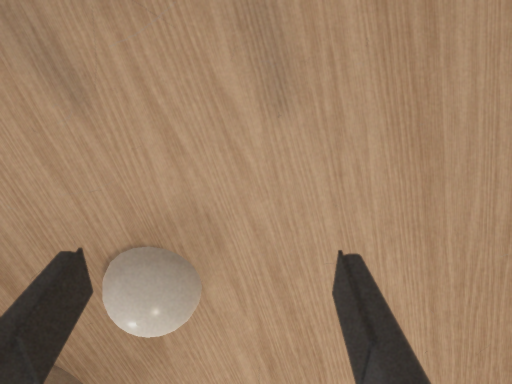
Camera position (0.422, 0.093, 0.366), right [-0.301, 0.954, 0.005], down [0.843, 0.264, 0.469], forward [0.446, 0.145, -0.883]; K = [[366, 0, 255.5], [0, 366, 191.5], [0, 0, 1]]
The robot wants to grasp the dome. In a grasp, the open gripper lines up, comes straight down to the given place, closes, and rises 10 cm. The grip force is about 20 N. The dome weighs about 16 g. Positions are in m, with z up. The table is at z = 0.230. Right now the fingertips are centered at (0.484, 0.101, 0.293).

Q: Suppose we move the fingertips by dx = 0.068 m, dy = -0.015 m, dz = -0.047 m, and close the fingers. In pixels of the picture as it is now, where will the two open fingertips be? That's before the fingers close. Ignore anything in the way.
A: (81, 306) and (222, 307)

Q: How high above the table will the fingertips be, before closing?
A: 0.016 m

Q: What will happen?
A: It slips out of the fingers as they lift.

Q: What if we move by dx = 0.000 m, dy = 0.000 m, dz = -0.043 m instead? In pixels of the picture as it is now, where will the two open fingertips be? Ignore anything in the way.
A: (136, 191) and (311, 193)

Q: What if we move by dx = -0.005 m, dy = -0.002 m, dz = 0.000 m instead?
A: (83, 254) and (336, 256)
